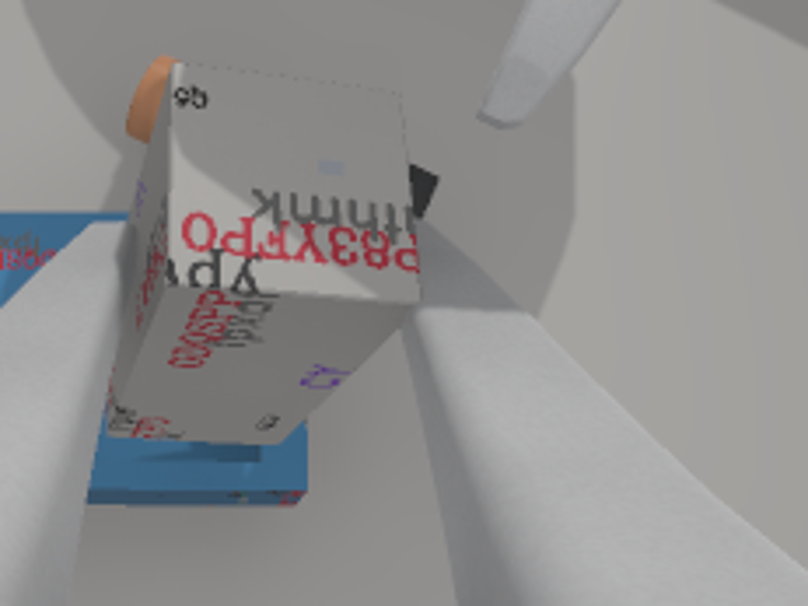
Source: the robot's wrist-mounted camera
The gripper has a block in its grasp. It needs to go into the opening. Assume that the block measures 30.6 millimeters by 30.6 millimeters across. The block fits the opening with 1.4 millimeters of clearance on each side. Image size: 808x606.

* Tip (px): [193, 360]
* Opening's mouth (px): [174, 376]
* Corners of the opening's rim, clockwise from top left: [93, 293], [259, 296], [261, 461], [85, 459]
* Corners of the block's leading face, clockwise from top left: [112, 275], [272, 289], [276, 446], [105, 436]
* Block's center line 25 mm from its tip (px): [222, 308]
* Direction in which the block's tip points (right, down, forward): [-0.22, 0.40, 0.89]
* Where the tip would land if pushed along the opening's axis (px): [192, 378]
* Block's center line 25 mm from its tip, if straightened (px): [193, 317]
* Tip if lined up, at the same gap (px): [173, 357]
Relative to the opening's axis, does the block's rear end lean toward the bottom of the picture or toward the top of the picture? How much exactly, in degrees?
4.2 deg up
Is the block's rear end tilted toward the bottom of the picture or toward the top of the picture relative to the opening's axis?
Up
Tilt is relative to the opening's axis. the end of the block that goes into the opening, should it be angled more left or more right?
right
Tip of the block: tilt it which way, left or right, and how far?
10.3° to the right
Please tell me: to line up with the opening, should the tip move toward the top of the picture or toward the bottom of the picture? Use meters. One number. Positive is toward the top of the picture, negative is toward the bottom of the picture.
0.0004
